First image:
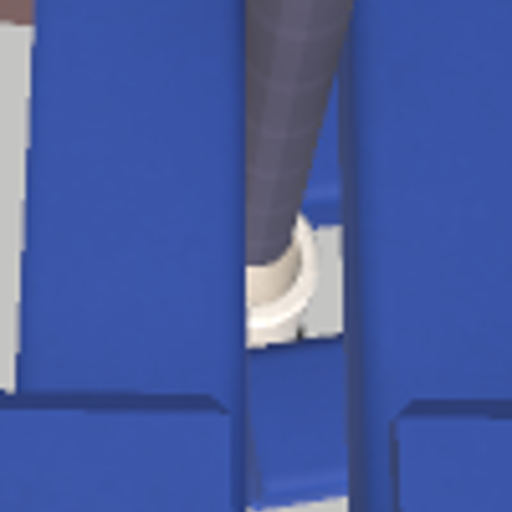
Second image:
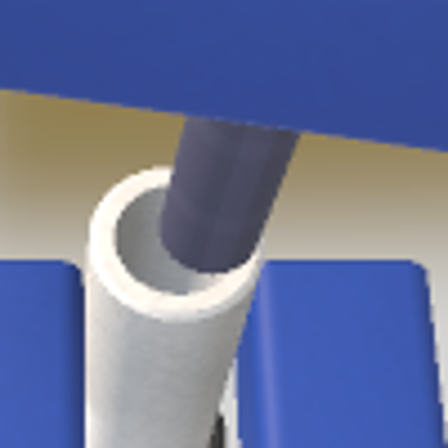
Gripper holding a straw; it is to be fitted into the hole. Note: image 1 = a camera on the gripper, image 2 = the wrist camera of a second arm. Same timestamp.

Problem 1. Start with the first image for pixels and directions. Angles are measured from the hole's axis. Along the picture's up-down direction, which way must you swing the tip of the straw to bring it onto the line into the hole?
Upward

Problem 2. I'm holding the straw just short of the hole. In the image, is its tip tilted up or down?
Down

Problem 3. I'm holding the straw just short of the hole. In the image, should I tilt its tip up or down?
Up

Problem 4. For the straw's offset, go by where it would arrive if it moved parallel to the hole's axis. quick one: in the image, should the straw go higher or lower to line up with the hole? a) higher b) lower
b

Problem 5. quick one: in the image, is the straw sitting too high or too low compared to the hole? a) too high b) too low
a
